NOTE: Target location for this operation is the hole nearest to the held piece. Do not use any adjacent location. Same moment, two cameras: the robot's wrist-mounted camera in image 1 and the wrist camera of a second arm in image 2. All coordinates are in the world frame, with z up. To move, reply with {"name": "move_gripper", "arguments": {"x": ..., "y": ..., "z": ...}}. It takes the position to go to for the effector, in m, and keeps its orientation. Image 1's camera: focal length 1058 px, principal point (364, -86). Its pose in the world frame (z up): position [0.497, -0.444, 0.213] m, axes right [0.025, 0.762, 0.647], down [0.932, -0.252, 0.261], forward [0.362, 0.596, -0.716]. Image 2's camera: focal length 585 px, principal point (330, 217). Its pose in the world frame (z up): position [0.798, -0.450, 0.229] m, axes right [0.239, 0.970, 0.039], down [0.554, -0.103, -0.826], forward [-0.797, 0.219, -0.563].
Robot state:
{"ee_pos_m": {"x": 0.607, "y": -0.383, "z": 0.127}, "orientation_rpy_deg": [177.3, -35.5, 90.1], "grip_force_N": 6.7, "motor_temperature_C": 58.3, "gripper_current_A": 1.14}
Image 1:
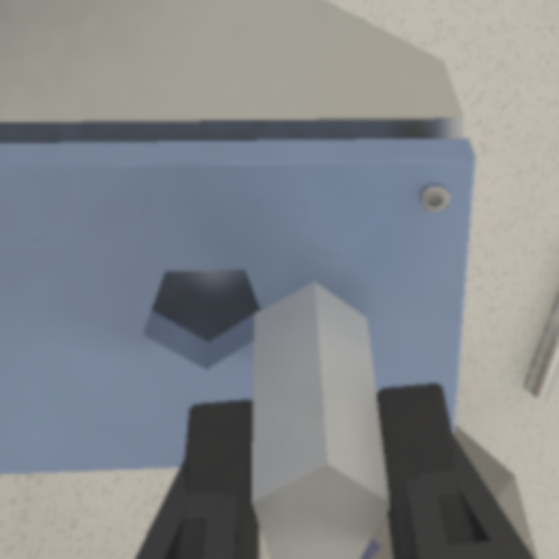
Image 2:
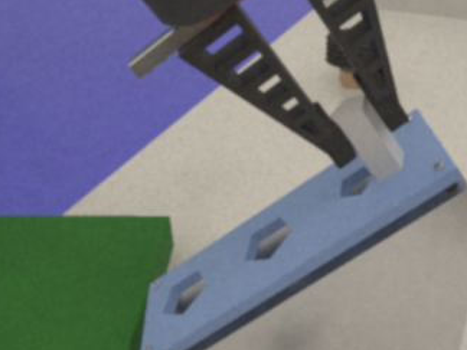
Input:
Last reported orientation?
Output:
[177.3, -35.5, 90.1]

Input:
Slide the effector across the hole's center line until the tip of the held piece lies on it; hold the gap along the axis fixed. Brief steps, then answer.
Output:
Now at {"x": 0.607, "y": -0.383, "z": 0.127}
Move by {"x": -0.004, "y": -0.012, "z": -0.008}
x: 0.607 - 0.004 = 0.603
y: -0.383 - 0.012 = -0.395
z: 0.127 - 0.008 = 0.119
Answer: {"name": "move_gripper", "arguments": {"x": 0.603, "y": -0.395, "z": 0.119}}
